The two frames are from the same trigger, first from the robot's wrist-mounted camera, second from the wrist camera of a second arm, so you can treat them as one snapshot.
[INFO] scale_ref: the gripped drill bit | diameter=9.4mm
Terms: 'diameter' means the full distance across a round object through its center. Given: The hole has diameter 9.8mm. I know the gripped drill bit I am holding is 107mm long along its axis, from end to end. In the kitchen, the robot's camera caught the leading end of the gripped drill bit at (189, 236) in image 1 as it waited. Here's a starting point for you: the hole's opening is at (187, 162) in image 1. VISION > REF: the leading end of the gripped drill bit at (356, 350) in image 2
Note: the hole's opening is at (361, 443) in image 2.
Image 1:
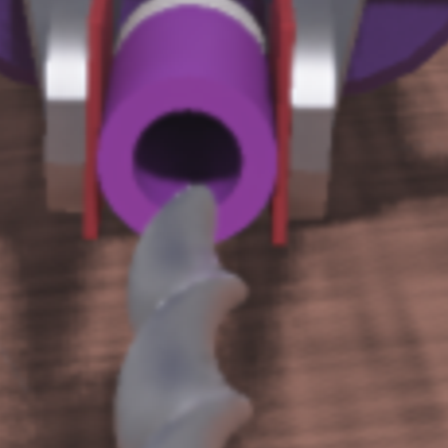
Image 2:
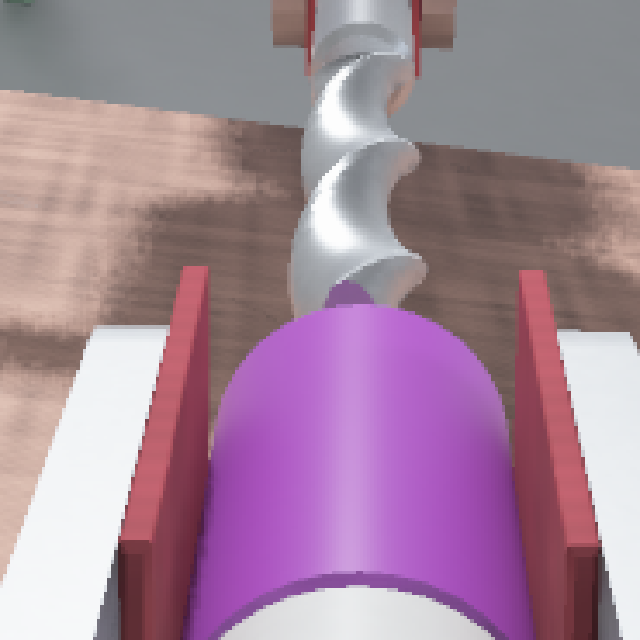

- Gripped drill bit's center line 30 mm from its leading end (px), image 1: (184, 373)
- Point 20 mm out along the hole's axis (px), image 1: (184, 234)
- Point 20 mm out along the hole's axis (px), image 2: (363, 299)
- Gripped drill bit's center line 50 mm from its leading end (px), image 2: (361, 105)
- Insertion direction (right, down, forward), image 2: [0.01, 0.18, -0.98]
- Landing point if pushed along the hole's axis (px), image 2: (354, 471)
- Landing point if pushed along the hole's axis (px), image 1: (190, 179)
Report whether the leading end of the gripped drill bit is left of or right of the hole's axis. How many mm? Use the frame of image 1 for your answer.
0 mm
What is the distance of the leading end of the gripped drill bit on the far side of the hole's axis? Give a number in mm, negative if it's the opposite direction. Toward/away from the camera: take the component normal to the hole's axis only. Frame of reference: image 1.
+2
